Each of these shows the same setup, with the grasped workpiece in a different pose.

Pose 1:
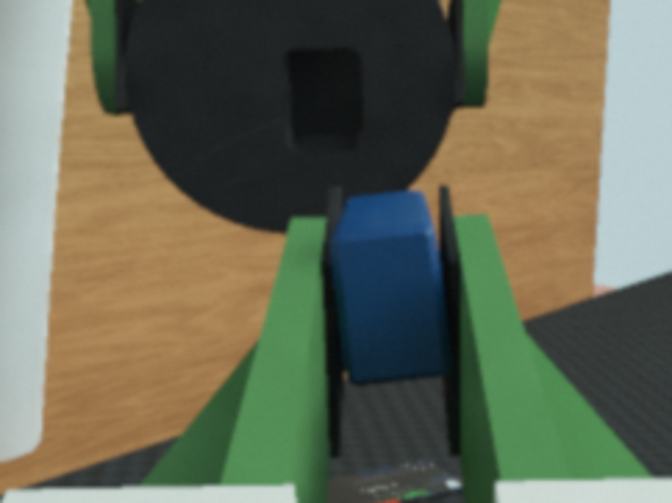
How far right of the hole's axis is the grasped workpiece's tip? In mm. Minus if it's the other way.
10.5
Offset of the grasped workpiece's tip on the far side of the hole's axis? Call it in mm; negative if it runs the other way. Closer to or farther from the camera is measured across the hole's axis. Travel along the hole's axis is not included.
9.4
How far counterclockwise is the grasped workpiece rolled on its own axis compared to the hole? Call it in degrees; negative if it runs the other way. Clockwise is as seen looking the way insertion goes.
6
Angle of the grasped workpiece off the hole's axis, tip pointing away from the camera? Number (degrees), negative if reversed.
15

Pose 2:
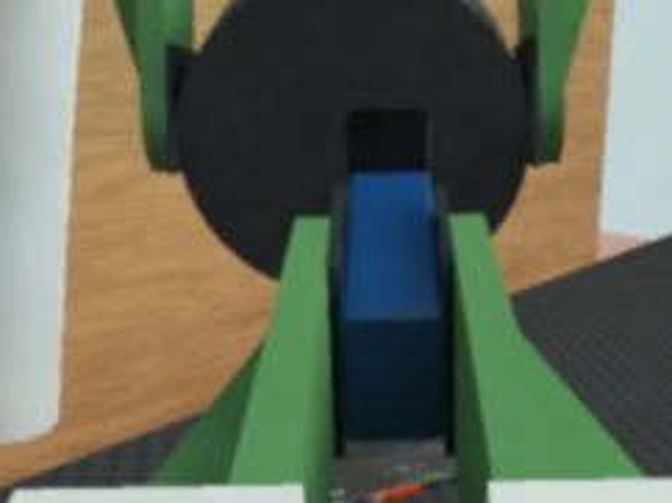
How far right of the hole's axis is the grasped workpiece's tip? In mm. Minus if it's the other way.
0.0
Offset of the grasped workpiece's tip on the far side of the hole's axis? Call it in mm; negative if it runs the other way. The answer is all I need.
0.0
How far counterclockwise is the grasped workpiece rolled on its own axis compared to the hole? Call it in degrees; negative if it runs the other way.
0
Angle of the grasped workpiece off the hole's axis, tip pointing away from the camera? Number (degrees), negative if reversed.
0

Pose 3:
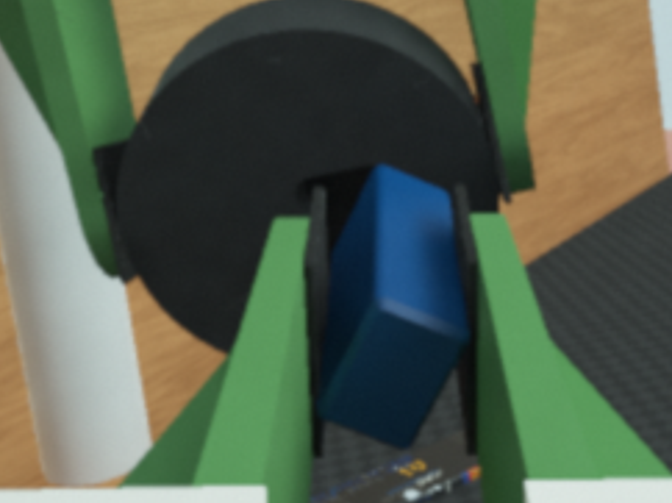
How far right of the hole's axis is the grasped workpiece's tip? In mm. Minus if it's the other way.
4.8
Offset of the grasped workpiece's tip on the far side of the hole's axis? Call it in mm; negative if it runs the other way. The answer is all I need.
-4.1
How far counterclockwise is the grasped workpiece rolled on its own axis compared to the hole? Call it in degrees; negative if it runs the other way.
-37
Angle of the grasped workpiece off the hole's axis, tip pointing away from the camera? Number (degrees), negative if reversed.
3

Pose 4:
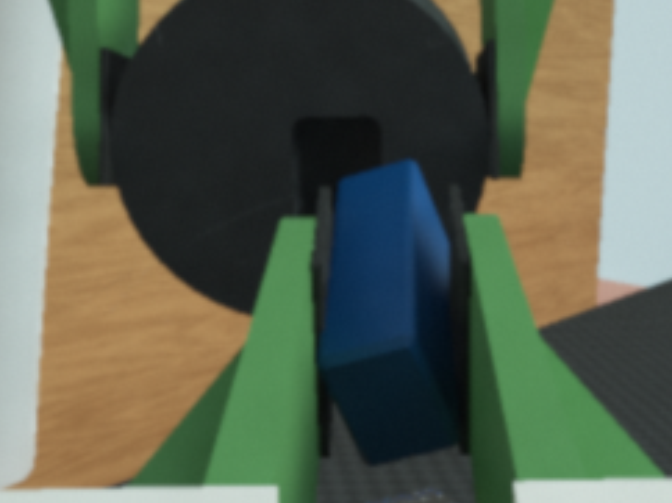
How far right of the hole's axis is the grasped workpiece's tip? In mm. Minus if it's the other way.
7.4
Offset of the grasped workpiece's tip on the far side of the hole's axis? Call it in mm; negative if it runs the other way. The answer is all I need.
0.8
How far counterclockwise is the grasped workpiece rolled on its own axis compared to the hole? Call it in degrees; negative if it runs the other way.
19
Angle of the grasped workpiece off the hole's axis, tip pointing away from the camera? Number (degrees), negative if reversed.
-11

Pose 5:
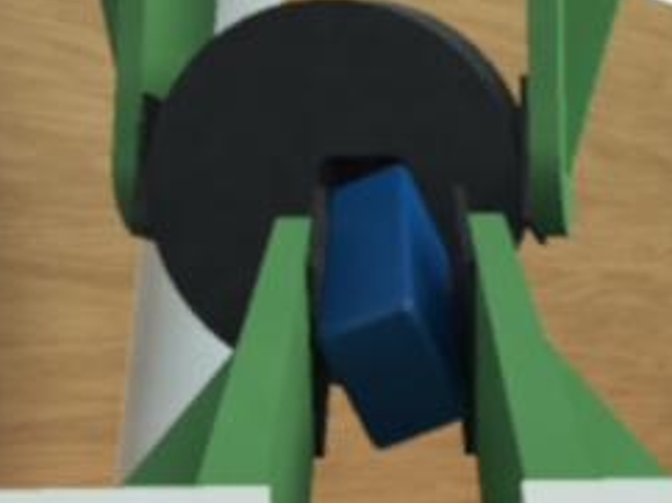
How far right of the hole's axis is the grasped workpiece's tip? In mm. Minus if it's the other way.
3.8
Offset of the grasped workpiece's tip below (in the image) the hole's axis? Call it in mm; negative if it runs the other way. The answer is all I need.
0.0
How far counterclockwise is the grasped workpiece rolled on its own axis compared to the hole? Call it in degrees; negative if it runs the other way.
19
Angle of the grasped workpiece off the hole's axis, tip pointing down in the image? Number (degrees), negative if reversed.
-14

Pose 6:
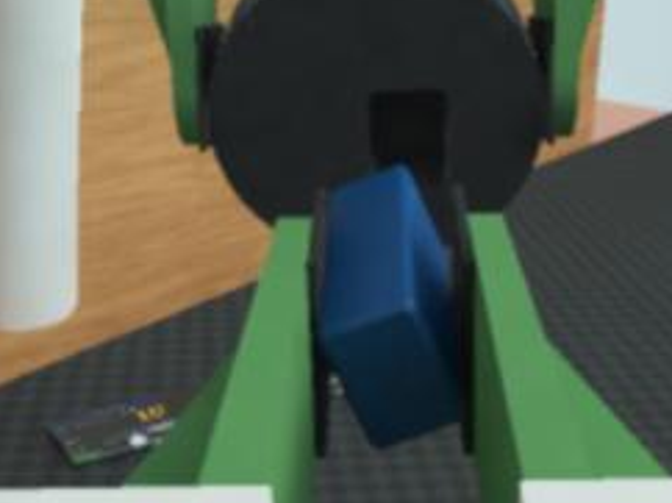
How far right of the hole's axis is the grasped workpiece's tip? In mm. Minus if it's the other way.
-3.1
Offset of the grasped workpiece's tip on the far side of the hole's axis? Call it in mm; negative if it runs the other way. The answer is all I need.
-3.2
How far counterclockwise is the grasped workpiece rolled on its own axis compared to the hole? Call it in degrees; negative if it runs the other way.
22
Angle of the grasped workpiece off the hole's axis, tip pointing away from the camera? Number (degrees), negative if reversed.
7

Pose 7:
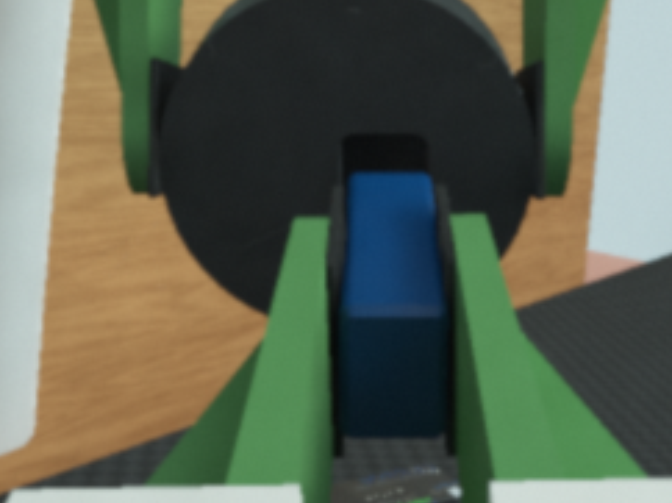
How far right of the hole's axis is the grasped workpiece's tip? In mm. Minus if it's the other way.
0.7
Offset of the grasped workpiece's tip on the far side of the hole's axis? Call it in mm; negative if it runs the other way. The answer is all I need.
0.0
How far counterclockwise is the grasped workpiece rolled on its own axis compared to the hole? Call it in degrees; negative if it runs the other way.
0
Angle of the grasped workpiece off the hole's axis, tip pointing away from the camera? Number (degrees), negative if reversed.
0
